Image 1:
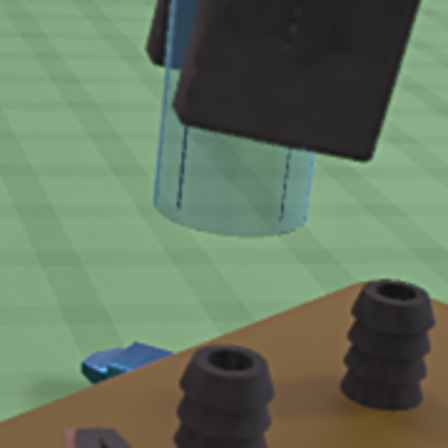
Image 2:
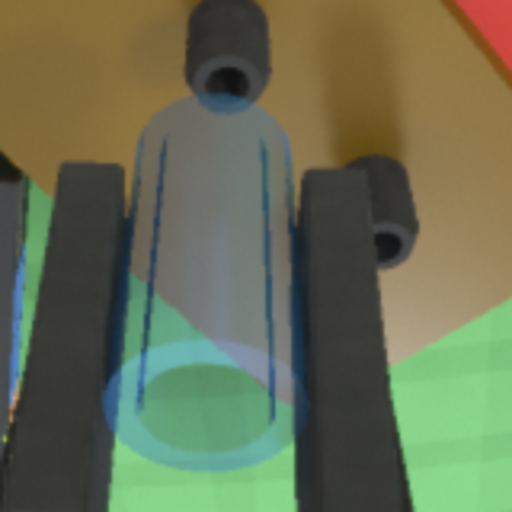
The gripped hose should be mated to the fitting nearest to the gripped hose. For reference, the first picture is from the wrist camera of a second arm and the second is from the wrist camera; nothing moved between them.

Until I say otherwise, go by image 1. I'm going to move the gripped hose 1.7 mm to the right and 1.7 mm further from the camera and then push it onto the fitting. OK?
Yes. It's already straight, so go ahead.
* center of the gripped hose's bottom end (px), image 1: (229, 210)
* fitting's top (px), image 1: (230, 360)
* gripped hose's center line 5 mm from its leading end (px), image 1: (235, 161)
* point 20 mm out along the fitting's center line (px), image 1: (251, 175)
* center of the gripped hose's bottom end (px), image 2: (213, 157)
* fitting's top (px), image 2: (227, 85)
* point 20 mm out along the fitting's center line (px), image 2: (226, 194)
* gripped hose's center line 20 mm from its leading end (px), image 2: (209, 295)
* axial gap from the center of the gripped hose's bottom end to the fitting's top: 16.7 mm
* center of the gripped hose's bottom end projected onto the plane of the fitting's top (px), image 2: (216, 69)
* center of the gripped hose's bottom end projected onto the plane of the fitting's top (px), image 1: (212, 365)

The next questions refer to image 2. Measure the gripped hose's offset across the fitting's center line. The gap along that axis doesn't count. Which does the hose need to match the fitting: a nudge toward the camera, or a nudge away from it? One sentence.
It needs a nudge away from the camera.

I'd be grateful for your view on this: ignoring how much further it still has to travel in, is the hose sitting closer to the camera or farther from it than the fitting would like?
closer
